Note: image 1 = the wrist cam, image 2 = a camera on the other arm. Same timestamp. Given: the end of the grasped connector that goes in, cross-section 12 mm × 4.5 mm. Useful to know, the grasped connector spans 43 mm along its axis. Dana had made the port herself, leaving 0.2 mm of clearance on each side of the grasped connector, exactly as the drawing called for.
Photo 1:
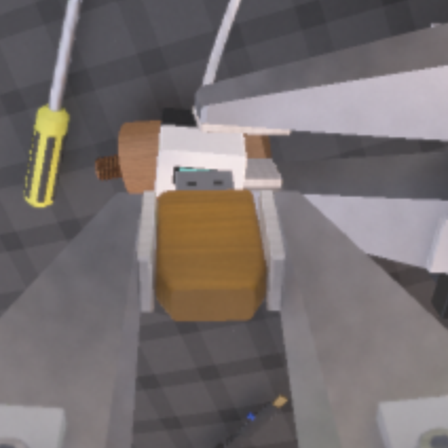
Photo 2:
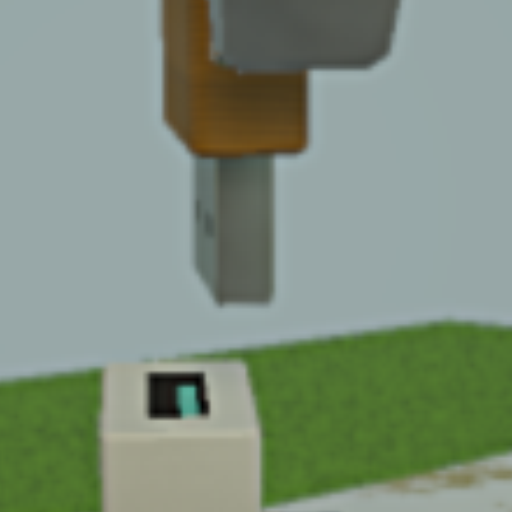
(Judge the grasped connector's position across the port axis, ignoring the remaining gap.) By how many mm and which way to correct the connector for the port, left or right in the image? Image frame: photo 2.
5 mm left
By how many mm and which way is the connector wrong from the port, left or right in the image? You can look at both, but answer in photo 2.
5 mm right
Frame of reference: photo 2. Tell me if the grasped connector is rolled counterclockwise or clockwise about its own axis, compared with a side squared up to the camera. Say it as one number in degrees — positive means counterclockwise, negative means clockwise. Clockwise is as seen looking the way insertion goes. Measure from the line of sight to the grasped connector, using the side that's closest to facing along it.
9
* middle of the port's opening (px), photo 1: (200, 177)
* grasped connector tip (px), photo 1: (204, 179)
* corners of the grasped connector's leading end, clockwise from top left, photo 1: (175, 170), (232, 169), (232, 188), (175, 189)
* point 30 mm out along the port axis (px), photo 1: (202, 253)
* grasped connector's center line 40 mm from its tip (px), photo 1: (211, 295)
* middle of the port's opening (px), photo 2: (177, 394)
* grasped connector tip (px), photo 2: (232, 286)
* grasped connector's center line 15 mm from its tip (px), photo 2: (232, 99)
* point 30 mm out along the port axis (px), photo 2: (170, 23)
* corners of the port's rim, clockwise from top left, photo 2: (146, 372), (203, 371), (211, 417), (147, 418)
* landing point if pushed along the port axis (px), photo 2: (233, 393)
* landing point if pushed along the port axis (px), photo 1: (203, 160)
